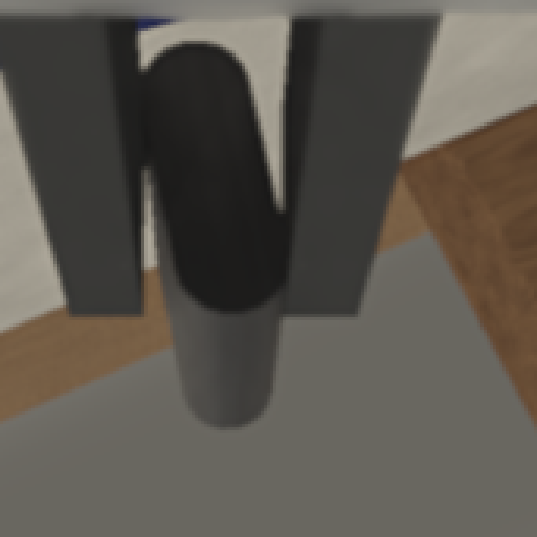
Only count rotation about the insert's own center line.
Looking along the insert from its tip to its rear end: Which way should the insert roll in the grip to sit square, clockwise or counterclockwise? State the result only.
counterclockwise
